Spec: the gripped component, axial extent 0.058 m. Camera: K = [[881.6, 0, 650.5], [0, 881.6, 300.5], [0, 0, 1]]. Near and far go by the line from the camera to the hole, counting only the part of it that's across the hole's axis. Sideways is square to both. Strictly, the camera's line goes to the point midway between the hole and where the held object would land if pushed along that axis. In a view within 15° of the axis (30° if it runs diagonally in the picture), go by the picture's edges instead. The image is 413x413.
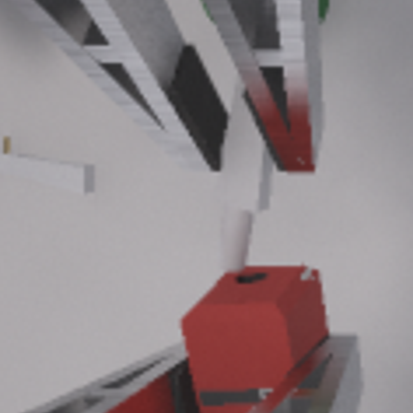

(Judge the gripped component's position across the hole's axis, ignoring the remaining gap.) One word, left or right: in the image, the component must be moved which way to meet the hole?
right
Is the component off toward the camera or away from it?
away
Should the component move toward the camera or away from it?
toward
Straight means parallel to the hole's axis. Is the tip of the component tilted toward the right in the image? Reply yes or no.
no
